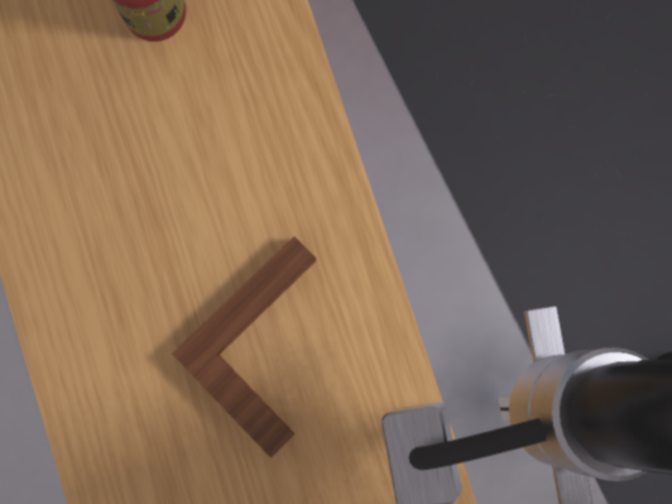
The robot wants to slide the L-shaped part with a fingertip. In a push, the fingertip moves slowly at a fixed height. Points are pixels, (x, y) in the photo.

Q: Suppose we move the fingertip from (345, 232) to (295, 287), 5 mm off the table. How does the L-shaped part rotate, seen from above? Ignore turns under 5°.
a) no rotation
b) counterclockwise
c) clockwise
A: a
